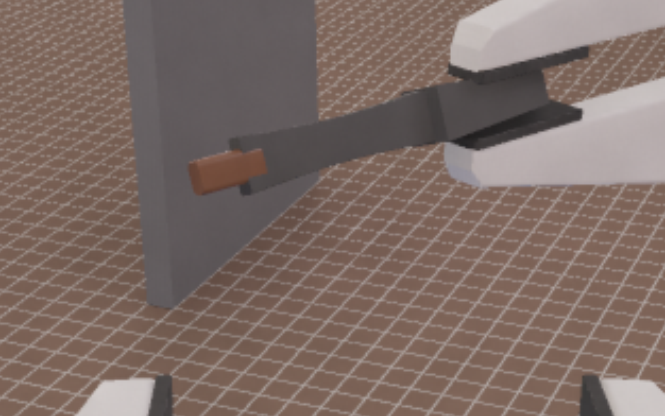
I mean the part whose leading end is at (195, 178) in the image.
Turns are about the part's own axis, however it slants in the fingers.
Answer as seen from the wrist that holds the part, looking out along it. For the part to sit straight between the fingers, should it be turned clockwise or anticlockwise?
Anticlockwise

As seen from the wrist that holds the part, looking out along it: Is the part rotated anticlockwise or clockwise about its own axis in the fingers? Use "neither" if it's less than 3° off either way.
Clockwise
